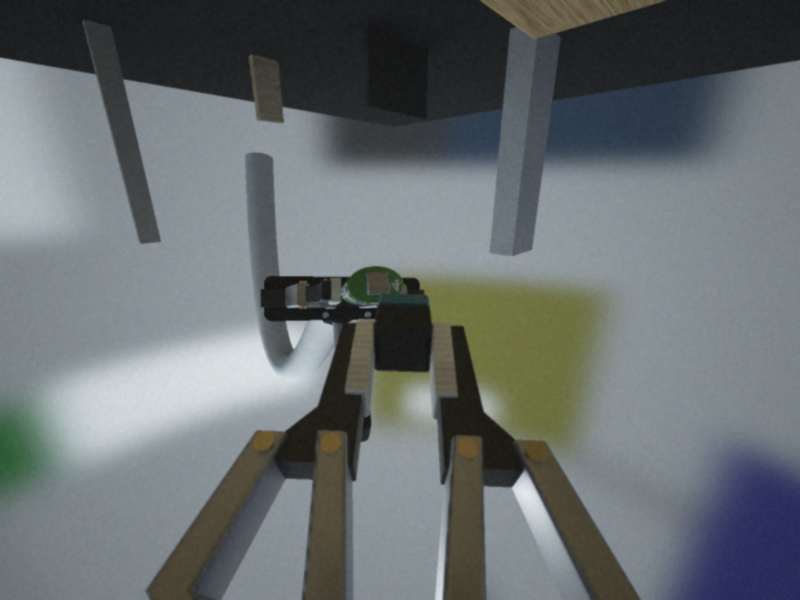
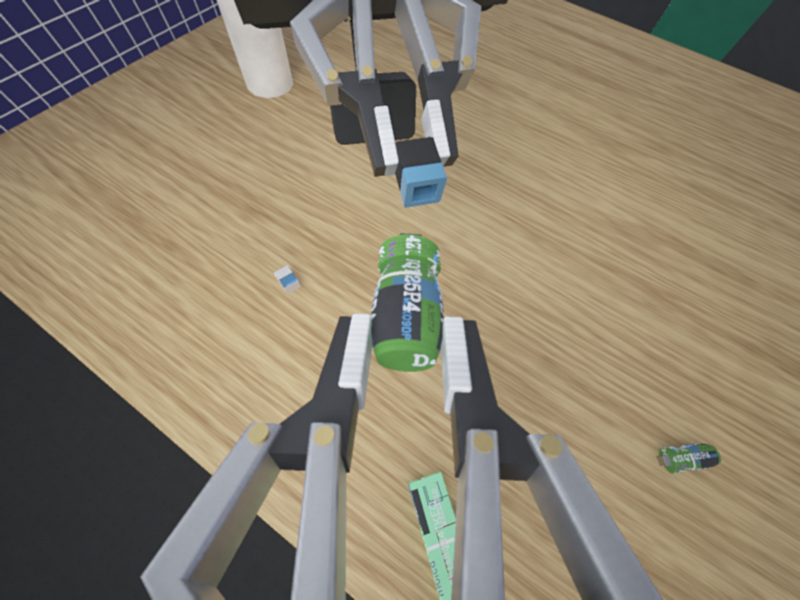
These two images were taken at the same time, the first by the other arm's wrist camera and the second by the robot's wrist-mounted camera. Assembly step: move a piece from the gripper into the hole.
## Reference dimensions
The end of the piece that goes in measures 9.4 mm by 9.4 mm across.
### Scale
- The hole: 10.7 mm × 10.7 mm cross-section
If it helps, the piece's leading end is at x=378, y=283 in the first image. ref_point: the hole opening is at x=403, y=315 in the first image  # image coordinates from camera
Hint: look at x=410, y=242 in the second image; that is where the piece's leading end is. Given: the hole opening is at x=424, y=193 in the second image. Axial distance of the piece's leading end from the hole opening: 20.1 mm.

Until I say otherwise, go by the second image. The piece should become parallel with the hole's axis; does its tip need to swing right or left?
left
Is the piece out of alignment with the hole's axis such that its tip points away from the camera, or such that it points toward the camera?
away
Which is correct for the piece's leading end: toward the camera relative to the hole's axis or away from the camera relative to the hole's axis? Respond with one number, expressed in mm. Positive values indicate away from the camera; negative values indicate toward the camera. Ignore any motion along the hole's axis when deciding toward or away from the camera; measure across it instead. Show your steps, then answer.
The second image: tip at x=410, y=242, hole at x=424, y=193
The first image: tip at x=378, y=283, hole at x=403, y=315
Let g be the gap along the axis, d the offset away from the second image's camera, and s the offset to the right in the second image
s ≈ -12.0 mm
In the second image it looks 17.4 mm out along the axis: 0.83 g + 0.55 d + 0.03 s = 17.4
In the first image it looks 13.5 mm out along the axis: 0.46 g + 0.86 d - 0.23 s = 13.5
Solving: g = 20.3 mm, d = 1.6 mm
So: 1.6
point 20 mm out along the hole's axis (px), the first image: x=404, y=294
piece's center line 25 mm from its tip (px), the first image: x=368, y=287
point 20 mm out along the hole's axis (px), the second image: x=436, y=232
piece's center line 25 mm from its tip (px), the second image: x=408, y=279
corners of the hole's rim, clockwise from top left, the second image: x=414, y=187, x=438, y=183, x=434, y=198, x=411, y=202
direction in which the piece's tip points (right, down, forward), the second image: [0.04, -0.69, 0.72]
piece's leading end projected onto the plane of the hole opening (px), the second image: x=399, y=203
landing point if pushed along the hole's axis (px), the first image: x=374, y=303
